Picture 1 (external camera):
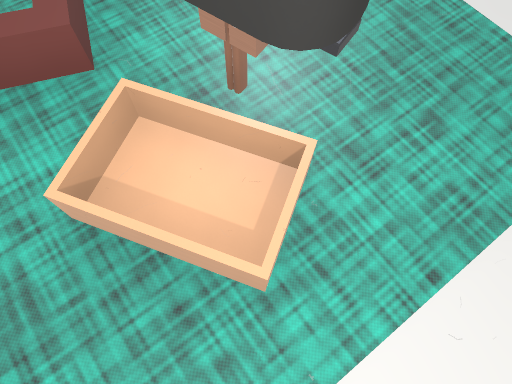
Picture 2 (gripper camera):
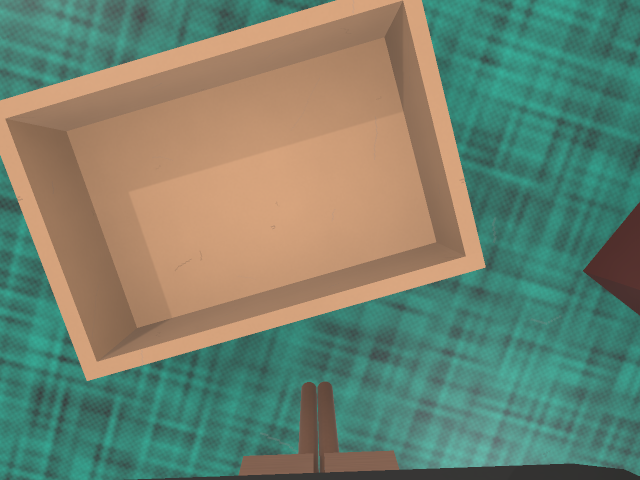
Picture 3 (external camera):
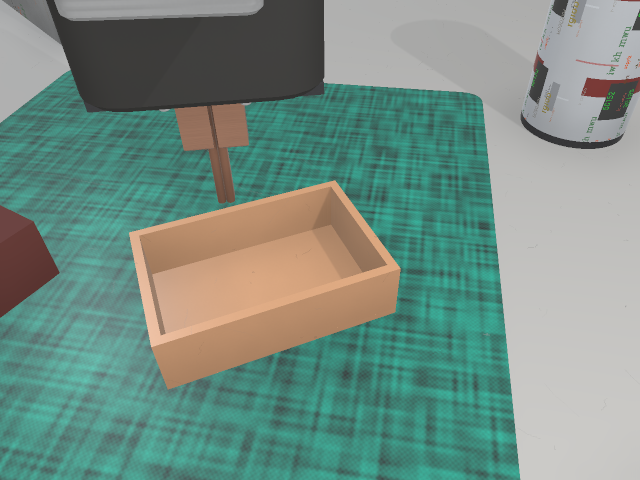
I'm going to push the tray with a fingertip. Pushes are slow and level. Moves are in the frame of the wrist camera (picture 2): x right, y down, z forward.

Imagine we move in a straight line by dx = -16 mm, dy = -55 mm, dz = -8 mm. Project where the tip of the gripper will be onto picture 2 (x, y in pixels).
(257, 202)

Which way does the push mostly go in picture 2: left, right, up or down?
up

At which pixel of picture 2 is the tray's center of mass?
(252, 188)

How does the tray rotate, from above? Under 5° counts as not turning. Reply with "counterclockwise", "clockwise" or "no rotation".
no rotation

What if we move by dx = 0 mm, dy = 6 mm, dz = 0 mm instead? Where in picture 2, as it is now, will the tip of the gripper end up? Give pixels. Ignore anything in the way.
(317, 419)
